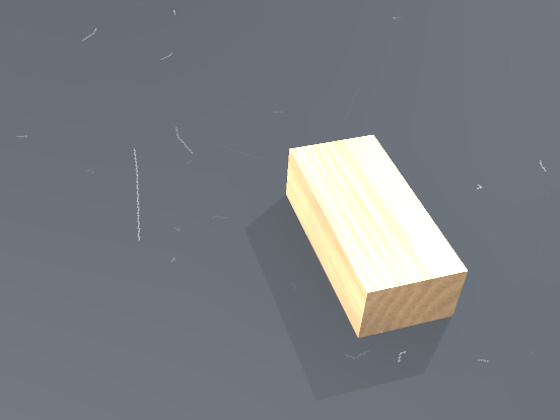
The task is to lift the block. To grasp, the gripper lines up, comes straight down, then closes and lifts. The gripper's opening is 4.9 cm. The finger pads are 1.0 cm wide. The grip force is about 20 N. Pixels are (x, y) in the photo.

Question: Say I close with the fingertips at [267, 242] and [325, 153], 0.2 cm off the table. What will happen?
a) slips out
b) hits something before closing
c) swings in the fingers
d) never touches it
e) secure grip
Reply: a
